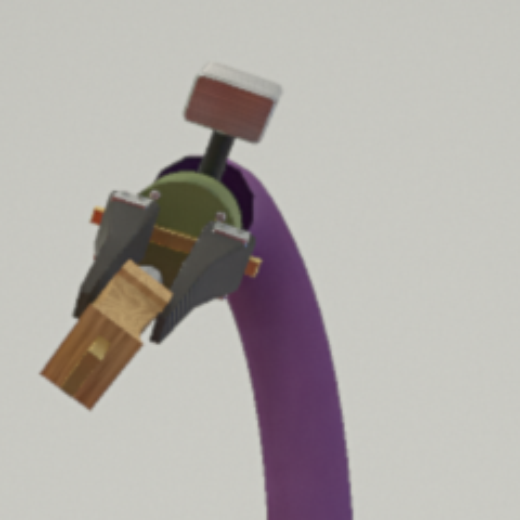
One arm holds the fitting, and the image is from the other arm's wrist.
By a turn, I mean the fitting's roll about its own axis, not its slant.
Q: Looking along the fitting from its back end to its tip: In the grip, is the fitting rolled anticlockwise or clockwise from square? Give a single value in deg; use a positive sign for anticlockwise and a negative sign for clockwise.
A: +21
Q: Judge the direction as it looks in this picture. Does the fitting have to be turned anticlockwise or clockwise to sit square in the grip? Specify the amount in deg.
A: 21° anticlockwise
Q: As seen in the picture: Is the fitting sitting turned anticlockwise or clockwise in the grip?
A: clockwise
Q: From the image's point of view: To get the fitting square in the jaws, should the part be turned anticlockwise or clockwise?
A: anticlockwise
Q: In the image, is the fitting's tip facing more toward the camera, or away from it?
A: toward
